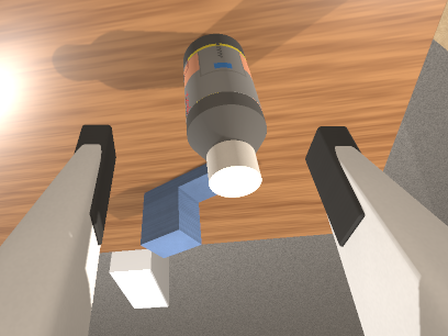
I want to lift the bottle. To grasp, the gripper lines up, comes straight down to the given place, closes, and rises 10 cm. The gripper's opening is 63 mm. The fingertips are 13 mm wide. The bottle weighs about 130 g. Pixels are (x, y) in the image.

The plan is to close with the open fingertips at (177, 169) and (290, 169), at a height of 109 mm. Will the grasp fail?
No
